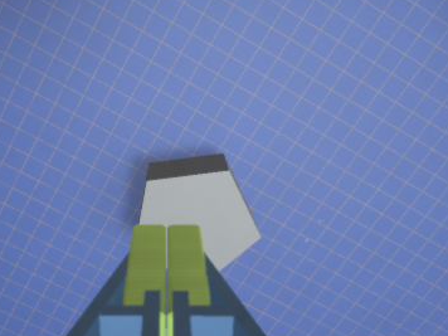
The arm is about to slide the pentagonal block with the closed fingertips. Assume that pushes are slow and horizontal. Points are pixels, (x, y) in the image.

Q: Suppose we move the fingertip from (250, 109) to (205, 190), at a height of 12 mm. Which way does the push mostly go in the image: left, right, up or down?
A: down

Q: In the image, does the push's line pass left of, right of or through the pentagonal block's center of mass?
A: Through it

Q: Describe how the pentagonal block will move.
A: It slides along with almost no turn.
